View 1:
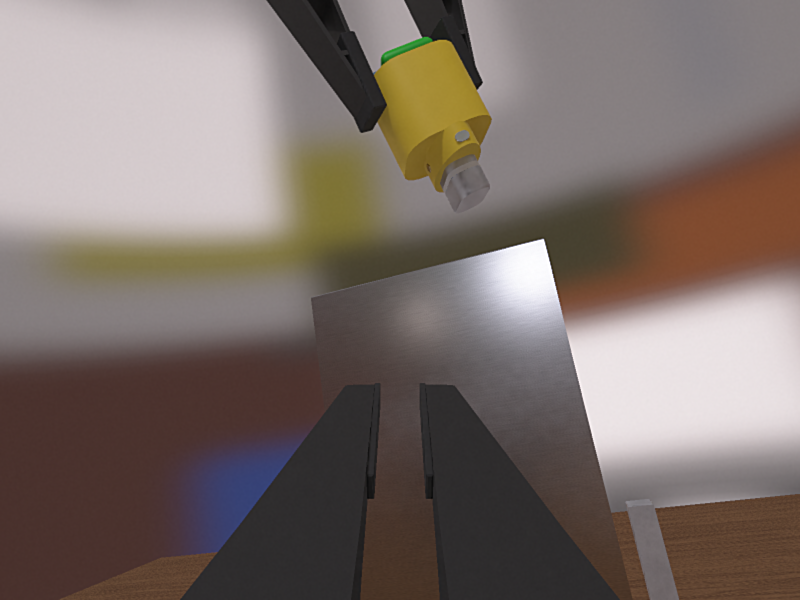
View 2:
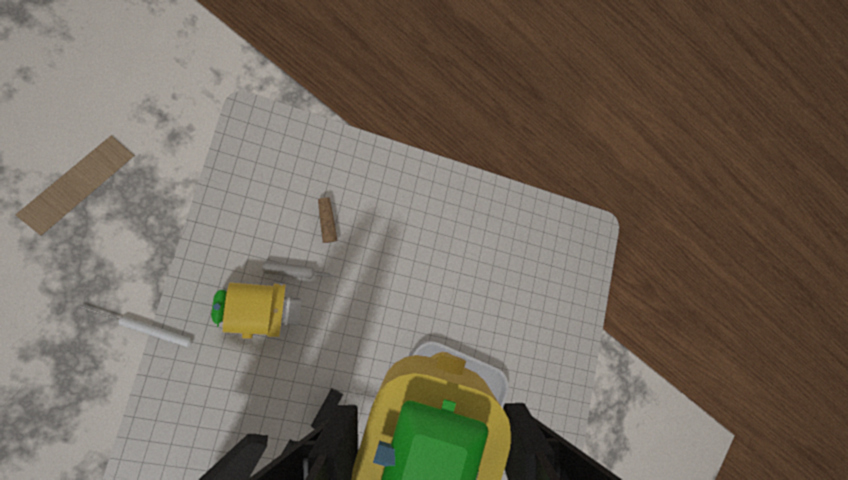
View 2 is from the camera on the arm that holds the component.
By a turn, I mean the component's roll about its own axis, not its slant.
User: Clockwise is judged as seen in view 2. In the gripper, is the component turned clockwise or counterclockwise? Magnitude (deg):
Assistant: 17.0° clockwise

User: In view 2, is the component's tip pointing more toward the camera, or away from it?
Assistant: Away
